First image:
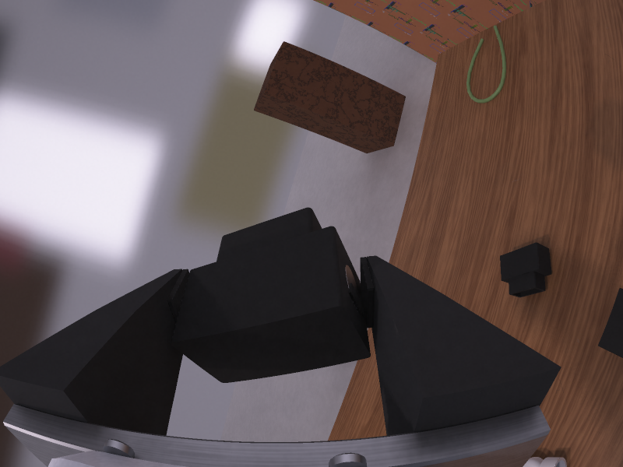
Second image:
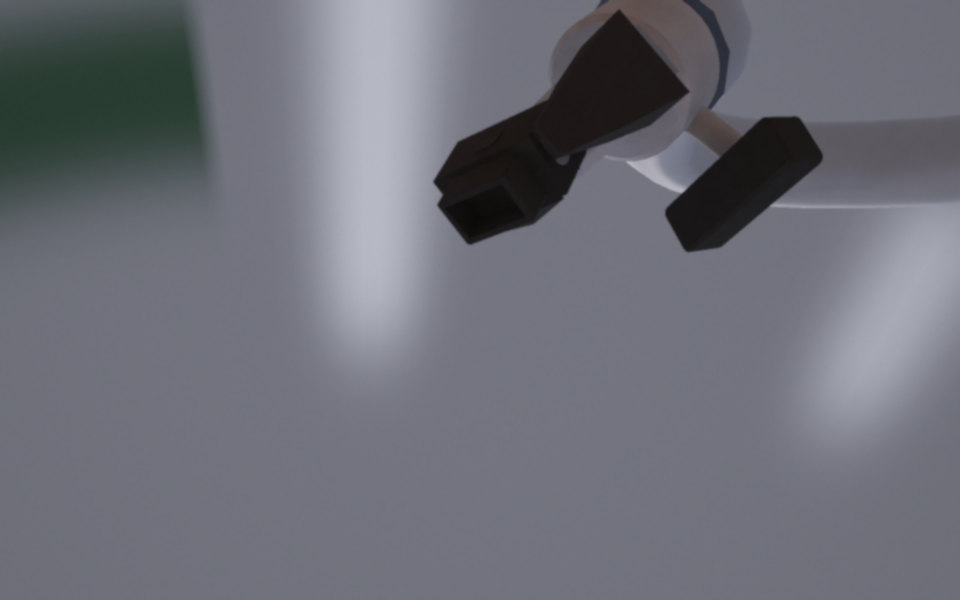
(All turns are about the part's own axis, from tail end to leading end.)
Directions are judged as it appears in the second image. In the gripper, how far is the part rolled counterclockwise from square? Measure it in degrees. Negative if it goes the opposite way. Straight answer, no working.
-16.9
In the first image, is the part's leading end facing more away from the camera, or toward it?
away
